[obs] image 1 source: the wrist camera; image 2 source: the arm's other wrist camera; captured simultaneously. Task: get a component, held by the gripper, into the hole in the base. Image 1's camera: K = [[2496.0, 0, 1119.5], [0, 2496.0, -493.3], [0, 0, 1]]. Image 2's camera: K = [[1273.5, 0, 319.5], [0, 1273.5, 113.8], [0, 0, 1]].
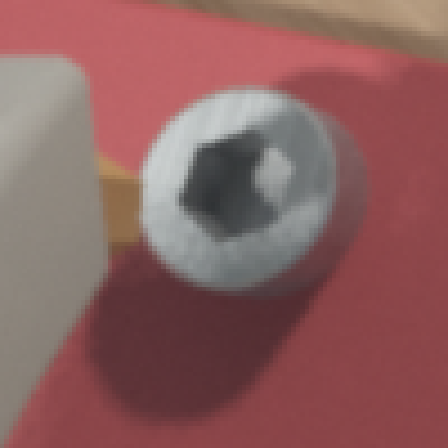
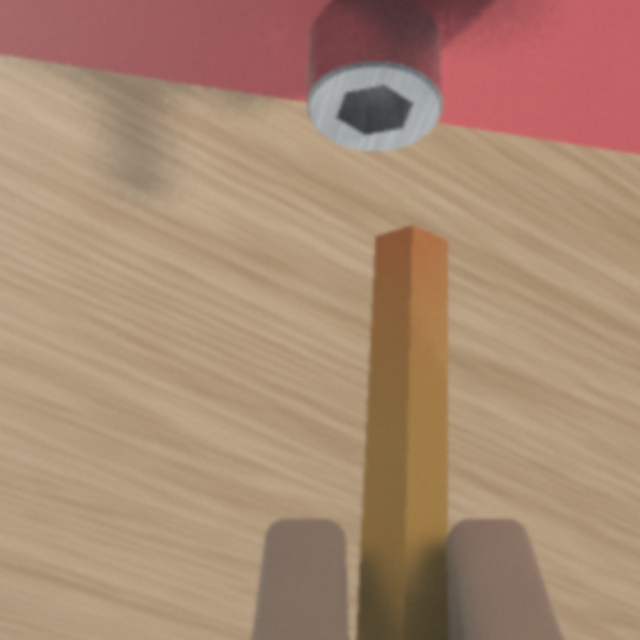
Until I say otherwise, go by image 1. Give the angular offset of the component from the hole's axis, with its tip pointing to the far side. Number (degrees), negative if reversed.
4
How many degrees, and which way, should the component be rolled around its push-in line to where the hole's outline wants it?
12° clockwise.
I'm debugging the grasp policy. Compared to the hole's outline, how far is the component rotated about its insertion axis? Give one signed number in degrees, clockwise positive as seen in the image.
-12°
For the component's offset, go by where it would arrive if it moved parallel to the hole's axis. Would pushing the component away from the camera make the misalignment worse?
Yes
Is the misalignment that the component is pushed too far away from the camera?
Yes
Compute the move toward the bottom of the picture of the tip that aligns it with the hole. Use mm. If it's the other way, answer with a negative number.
-4.2
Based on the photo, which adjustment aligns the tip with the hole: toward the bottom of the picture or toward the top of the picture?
Up
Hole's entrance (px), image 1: [234, 185]
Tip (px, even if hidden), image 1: [91, 212]
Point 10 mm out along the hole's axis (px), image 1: [190, 170]
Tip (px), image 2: [410, 247]
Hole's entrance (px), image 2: [374, 110]
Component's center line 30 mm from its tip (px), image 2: [402, 570]
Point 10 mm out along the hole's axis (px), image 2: [375, 189]
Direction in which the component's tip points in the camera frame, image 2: [0.07, -0.72, 0.69]
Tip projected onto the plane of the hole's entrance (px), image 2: [405, 88]
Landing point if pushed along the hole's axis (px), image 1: [186, 237]
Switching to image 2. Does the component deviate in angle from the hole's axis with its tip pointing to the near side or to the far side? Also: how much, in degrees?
Far side, 4°
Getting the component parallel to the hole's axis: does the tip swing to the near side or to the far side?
Near side
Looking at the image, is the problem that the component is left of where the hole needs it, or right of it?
It's right of it.
